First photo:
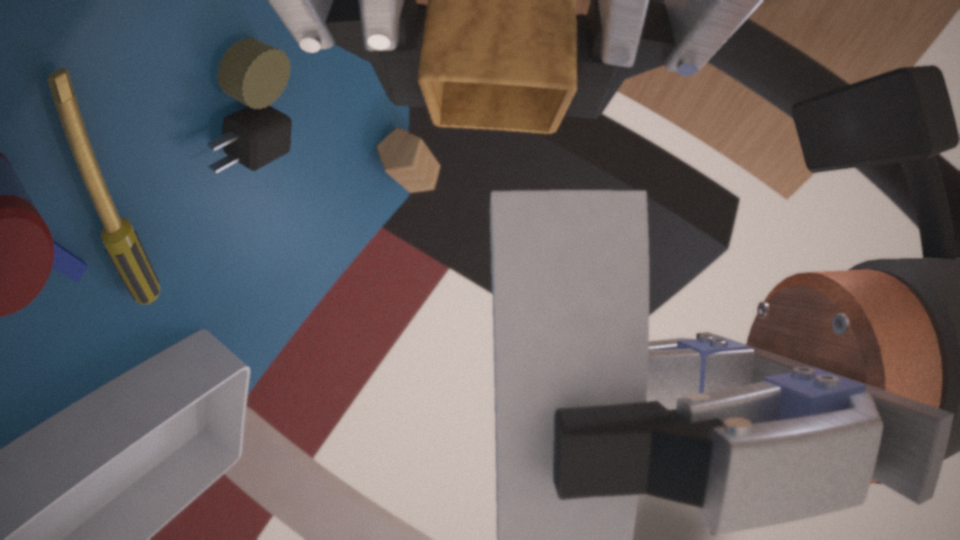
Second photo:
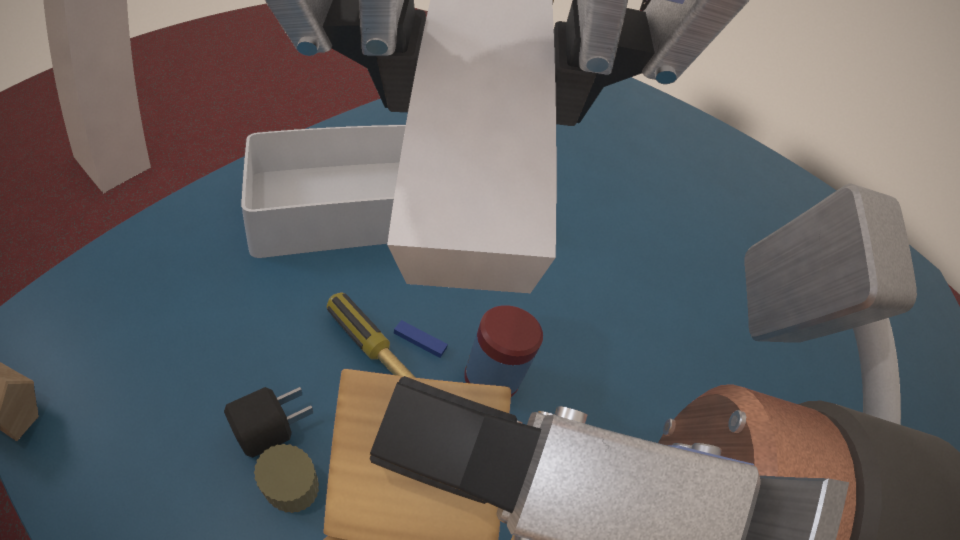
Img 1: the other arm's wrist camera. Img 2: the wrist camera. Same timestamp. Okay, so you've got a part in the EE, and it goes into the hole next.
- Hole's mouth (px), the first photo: (495,108)
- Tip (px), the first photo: (558,201)
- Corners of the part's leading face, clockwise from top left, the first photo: (491,191), (646,191), (606,208), (490,209)
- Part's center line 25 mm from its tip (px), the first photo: (561,315)
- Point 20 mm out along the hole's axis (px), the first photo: (490,189)
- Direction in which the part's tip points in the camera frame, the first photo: [-0.02, -1.00, -0.02]
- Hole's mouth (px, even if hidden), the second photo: (429,386)
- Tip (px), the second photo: (469,272)
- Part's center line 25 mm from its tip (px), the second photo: (478,165)
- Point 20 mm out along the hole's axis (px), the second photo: (439,302)
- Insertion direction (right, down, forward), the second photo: [-0.09, 0.93, -0.35]
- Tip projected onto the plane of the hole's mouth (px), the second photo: (458,383)
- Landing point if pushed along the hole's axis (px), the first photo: (562,104)
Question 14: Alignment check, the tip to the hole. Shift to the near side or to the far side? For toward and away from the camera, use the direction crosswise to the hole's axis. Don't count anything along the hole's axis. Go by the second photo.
Far side
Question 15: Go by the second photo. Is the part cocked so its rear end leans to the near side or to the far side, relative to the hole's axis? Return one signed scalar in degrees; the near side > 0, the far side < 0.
5
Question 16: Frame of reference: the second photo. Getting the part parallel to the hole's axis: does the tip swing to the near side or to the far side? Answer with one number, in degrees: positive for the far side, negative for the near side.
-5
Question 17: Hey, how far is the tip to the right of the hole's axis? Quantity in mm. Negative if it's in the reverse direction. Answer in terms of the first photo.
15.4
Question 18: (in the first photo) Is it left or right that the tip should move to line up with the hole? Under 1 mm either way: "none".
Left
